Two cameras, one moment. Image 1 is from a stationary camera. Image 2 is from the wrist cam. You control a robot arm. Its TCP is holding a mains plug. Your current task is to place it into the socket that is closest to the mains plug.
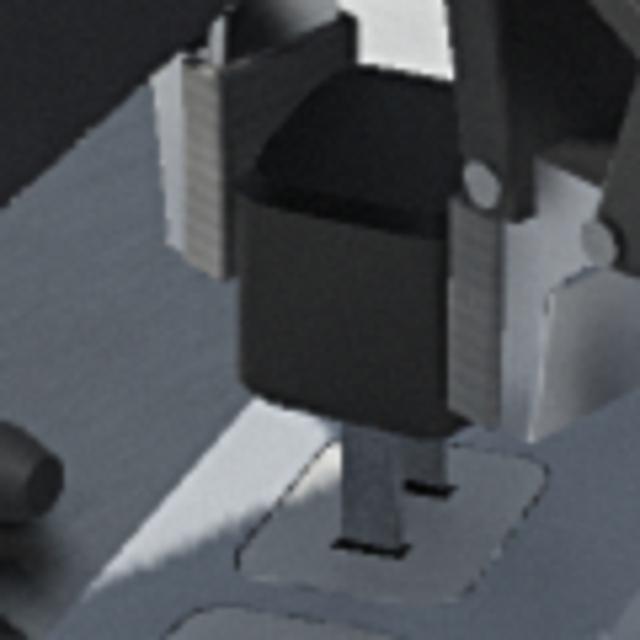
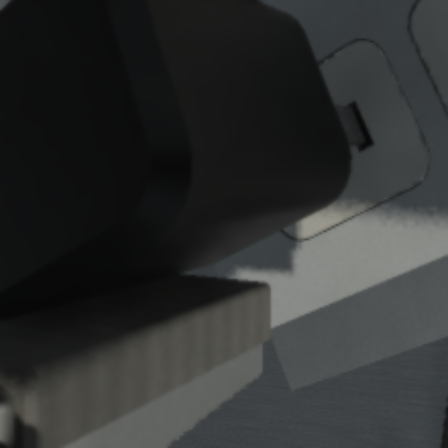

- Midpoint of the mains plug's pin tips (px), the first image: (395, 511)
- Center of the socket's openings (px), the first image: (395, 516)
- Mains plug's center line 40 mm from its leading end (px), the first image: (398, 175)
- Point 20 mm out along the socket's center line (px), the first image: (387, 346)
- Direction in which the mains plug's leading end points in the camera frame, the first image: [-0.02, 0.89, 0.46]
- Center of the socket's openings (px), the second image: (327, 143)
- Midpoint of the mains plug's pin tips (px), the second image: (325, 143)
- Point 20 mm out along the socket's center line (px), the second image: (239, 152)
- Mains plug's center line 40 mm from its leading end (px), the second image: (74, 135)
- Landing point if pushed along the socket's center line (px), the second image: (327, 143)
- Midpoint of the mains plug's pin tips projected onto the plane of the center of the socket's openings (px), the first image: (395, 516)
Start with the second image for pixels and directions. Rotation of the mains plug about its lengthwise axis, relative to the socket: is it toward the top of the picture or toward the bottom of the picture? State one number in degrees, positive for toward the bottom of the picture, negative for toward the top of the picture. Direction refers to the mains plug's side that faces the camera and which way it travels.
0
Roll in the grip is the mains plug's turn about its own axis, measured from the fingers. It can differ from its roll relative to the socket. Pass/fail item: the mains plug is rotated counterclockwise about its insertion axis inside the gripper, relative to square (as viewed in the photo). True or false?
True
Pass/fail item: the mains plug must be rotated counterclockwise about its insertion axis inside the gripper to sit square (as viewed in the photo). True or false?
False
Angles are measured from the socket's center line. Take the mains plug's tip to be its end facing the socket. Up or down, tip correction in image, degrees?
Up 4°
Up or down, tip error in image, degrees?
Down 4°
